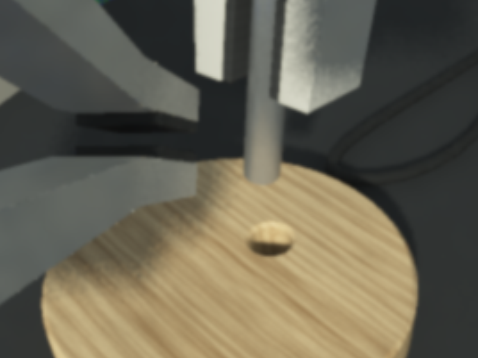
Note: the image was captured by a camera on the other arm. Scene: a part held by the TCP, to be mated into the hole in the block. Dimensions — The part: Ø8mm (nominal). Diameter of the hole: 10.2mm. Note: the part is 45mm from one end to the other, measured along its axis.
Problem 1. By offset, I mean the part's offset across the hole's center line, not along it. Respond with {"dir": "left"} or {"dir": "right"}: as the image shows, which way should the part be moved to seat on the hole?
{"dir": "right"}
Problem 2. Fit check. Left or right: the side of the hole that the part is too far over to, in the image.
Left
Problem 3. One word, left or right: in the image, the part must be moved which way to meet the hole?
right
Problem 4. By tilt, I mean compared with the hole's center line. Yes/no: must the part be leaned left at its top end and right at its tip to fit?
yes
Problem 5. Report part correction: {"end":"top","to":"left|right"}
{"end":"top","to":"left"}
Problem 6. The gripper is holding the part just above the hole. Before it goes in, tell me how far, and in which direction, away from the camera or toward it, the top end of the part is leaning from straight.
2.2 degrees, toward the camera
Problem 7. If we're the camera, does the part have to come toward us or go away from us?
away from us
